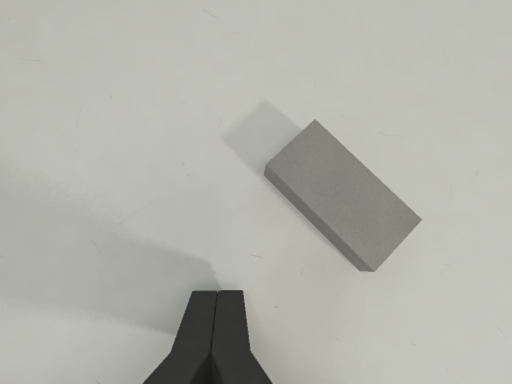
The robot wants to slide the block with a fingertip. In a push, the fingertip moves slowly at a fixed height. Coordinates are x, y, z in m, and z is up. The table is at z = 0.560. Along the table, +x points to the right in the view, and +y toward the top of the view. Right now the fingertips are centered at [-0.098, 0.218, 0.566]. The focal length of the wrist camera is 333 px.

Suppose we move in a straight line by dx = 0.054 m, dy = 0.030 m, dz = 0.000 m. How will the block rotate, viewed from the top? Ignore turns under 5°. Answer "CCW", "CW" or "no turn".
CCW
